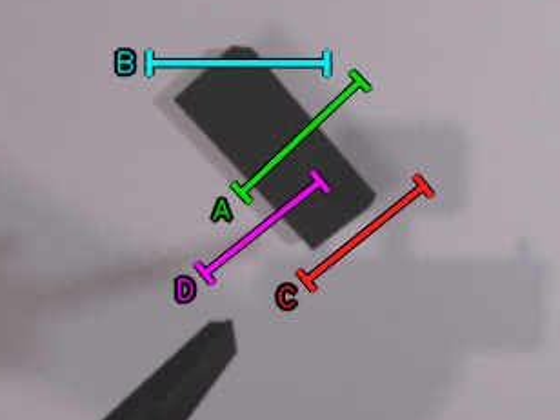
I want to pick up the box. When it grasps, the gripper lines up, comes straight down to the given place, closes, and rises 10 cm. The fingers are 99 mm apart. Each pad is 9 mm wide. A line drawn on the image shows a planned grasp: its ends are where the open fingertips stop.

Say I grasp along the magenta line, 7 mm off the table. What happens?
A finger hits the box on the way in.
